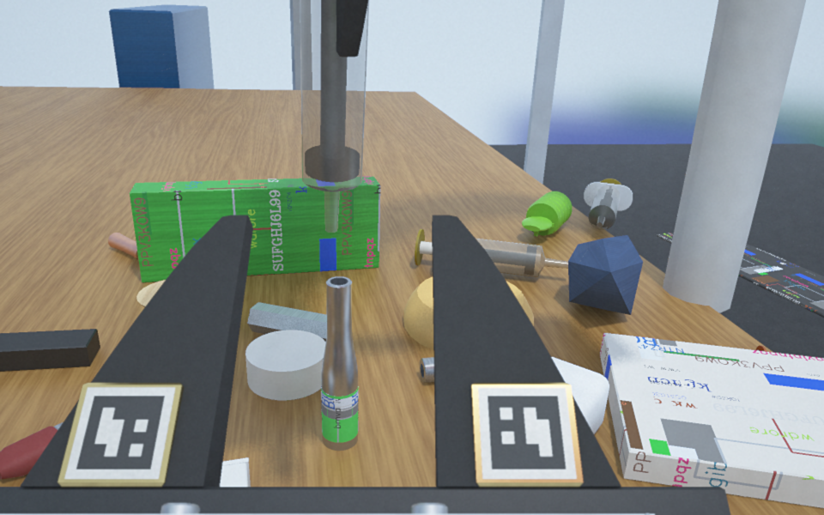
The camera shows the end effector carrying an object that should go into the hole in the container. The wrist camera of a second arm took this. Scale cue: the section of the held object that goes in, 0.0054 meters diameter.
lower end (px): [331, 229]
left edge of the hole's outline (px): [329, 281]
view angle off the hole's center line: 65°
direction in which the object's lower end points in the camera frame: [-0.08, 0.85, 0.51]
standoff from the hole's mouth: 16.9 mm
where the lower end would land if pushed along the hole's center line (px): [331, 273]
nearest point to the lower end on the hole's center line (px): [338, 237]
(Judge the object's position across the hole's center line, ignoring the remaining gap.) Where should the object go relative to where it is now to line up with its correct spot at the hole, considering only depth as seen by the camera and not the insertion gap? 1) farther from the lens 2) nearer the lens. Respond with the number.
2
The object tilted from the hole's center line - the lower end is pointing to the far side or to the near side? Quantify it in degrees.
far side, 9°
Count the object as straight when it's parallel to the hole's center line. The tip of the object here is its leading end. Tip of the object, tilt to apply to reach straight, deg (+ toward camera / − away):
9°
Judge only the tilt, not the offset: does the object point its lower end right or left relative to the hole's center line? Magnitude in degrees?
left, 1°
